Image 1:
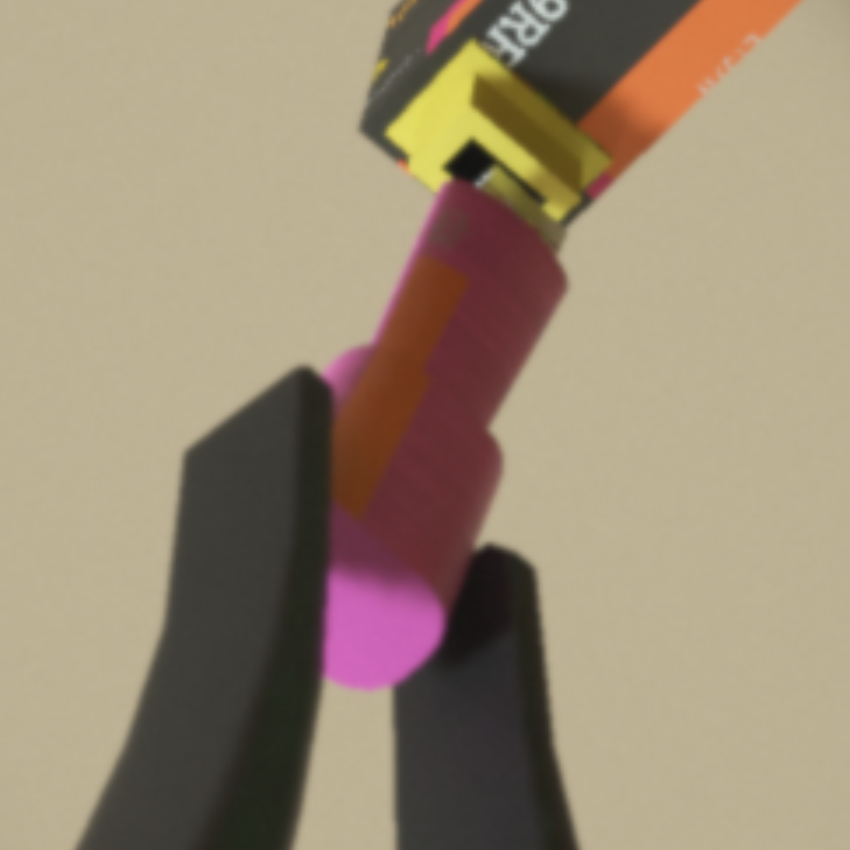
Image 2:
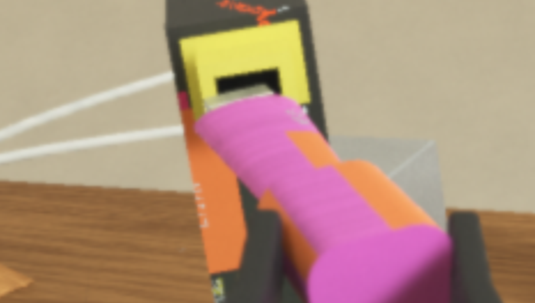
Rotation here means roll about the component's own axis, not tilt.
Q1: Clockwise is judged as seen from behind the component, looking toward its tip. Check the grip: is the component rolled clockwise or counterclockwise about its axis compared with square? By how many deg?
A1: Counterclockwise, 10 degrees

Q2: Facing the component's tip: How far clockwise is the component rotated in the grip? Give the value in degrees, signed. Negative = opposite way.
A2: 10
